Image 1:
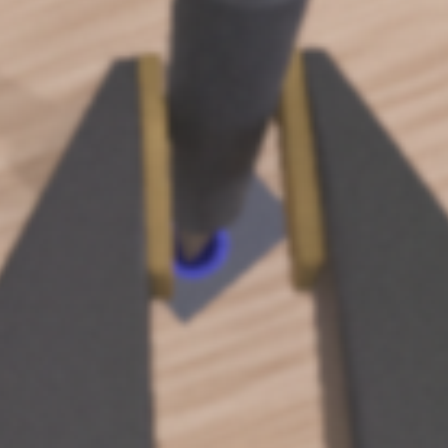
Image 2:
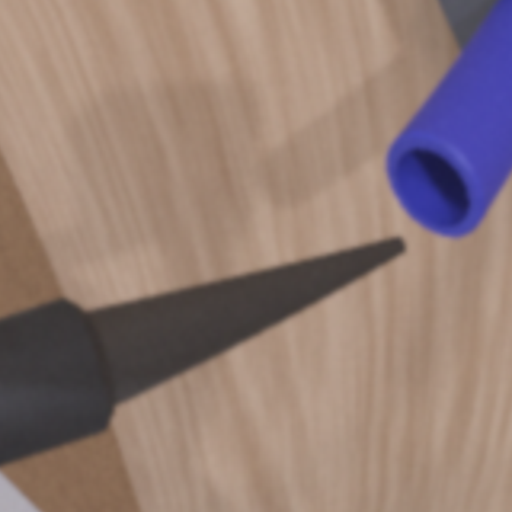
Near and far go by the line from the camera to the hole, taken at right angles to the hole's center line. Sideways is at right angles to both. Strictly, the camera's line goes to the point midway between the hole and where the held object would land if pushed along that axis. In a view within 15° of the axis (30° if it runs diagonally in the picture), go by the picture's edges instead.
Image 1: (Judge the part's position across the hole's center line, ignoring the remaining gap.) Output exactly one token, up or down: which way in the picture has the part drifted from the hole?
down
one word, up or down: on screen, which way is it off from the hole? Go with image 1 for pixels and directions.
down
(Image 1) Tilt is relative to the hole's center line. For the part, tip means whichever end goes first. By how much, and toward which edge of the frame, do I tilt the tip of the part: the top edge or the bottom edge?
23° toward the top edge
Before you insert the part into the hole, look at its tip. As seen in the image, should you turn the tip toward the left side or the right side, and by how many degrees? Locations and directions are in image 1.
The right side, 3 degrees
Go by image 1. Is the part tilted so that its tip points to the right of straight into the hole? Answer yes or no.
no
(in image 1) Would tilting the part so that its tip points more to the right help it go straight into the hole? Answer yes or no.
yes
